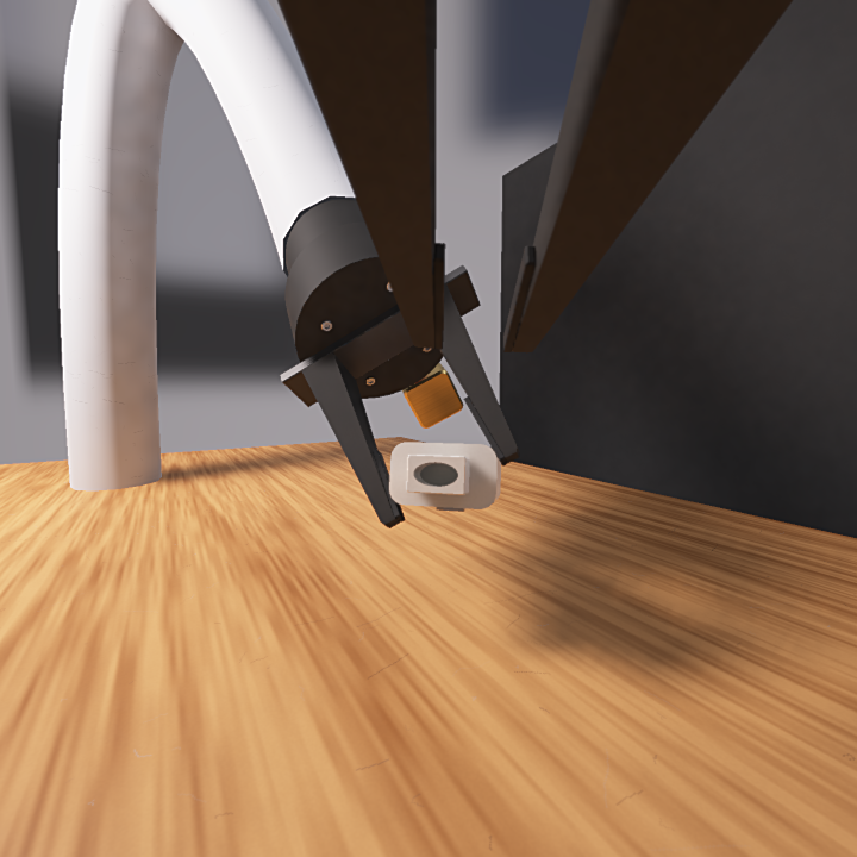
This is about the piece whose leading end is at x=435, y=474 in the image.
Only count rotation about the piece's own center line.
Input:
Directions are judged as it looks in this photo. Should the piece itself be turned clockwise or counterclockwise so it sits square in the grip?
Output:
counterclockwise
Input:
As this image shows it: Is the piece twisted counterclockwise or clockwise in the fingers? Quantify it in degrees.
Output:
clockwise, 31°
